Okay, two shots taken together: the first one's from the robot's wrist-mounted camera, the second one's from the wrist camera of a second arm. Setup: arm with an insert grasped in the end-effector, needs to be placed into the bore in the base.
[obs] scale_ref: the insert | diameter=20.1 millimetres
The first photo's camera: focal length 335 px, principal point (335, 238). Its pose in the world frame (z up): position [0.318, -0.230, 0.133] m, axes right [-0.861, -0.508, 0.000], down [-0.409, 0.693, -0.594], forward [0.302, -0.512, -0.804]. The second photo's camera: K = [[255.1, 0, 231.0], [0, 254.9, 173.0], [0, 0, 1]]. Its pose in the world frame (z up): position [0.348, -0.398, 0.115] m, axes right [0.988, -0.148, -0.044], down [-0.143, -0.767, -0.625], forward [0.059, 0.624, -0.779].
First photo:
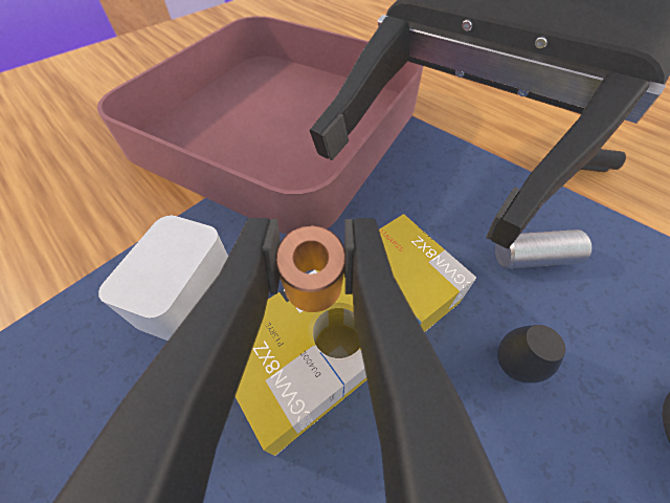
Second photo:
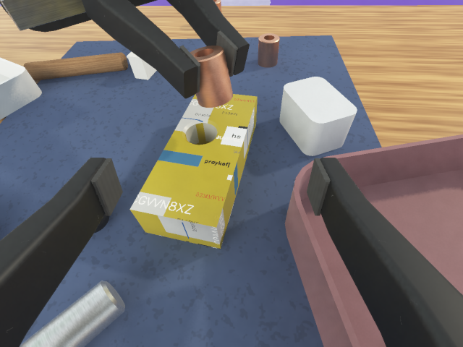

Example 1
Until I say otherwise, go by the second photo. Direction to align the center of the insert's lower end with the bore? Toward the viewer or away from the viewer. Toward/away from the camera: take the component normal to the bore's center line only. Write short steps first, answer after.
The second photo: bottom at (215, 98), bore at (200, 131)
The first photo: bottom at (313, 283), bore at (338, 330)
Let g be the gap along the axis, d the offset away from the second photo's camera, and s the offset to the right in the second photo
s ≈ 11.5 mm
In the second photo it looks 16.8 mm out along the axis: 0.75 g + 0.66 d - 0.03 s = 16.8
In the first photo it looks 15.5 mm out along the axis: 0.36 g - 0.81 d + 0.45 s = 15.5
Solving: g = 24.5 mm, d = -1.9 mm
Answer: away
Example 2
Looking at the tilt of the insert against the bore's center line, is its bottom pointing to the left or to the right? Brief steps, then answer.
Bottom at (215, 98)
20 mm back along its center line: (206, 62)
If it were straight, that would be at (211, 64)
The difference has a component of 5.0 px to the left
At about 1.98 px/mm, that's 5.0 / 1.98 = 2.5 mm
Its tail end leans asin(2.5 / 20) = 7° that way, so its bottom points to the right
Answer: right
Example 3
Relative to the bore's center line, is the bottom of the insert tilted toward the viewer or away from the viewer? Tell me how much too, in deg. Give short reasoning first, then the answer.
If it were straight, the insert would be seen about 55° from end-on
It's seen about 64° from end-on
Its tail end leans 64 - 55 = 9° away from the viewer, so its bottom points toward the viewer
Answer: toward, 9 degrees
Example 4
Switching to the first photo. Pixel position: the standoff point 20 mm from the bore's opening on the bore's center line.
(339, 308)
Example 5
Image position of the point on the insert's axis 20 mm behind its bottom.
(311, 262)
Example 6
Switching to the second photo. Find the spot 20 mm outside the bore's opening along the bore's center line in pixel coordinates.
(196, 105)
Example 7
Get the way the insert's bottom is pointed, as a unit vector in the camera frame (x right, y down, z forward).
[0.19, 0.71, 0.68]
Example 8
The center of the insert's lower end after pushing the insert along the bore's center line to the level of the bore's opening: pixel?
(219, 131)
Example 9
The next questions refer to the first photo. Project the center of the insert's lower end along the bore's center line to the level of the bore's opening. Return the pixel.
(316, 312)
